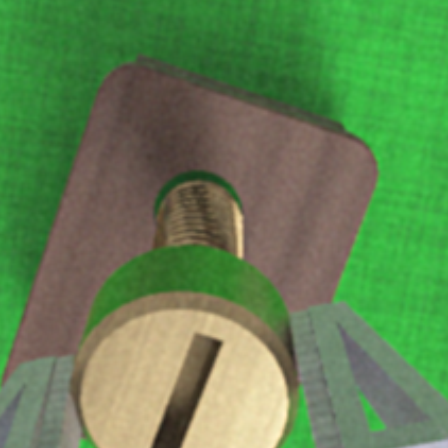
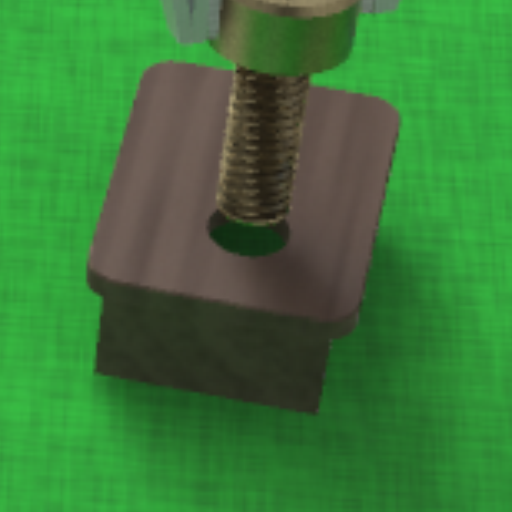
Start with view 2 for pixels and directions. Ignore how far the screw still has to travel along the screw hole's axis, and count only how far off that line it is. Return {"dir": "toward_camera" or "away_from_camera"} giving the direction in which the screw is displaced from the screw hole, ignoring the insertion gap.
{"dir": "toward_camera"}
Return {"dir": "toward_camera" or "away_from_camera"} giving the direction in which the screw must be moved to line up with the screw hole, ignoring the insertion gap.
{"dir": "away_from_camera"}
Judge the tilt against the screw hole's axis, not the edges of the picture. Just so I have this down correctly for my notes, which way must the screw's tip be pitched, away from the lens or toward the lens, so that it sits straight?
Away
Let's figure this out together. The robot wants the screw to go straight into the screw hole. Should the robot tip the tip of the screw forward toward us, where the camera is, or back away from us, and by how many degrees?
Back away from us, 7 degrees.
